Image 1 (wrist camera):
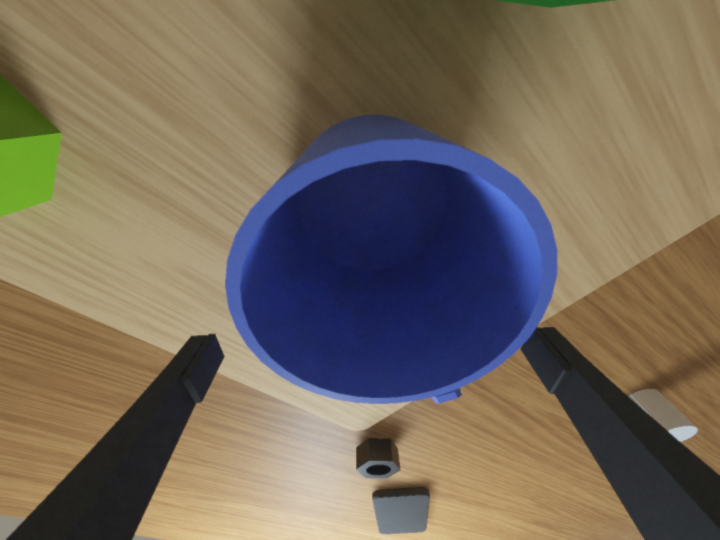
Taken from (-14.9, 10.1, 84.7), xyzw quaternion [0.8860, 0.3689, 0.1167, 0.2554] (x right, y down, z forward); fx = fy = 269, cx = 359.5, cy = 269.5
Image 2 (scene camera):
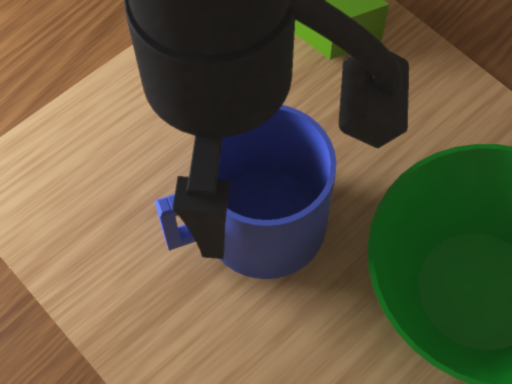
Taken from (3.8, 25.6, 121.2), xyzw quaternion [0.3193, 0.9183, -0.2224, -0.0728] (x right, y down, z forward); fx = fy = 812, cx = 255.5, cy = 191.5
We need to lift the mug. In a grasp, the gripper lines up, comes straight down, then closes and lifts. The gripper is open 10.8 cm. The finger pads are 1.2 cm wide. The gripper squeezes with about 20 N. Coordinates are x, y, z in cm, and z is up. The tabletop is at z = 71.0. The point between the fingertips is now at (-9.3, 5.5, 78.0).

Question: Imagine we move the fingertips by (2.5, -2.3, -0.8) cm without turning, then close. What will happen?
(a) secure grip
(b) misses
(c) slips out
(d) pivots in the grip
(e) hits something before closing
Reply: a

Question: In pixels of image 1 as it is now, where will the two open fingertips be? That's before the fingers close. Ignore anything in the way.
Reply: (251, 384) and (492, 378)

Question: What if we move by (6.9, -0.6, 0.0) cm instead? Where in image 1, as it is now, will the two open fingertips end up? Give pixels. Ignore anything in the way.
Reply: (348, 422) and (580, 416)

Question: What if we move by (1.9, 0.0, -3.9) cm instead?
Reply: (287, 302) and (500, 297)

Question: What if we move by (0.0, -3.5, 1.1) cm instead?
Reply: (157, 416) and (451, 408)

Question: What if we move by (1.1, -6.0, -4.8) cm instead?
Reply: (218, 341) and (397, 336)

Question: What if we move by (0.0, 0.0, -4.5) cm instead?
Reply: (258, 275) and (476, 270)

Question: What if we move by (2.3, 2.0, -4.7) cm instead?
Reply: (322, 274) and (533, 270)

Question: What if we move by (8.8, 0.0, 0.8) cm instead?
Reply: (386, 449) and (620, 443)

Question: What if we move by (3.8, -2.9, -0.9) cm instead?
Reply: (269, 397) and (494, 392)
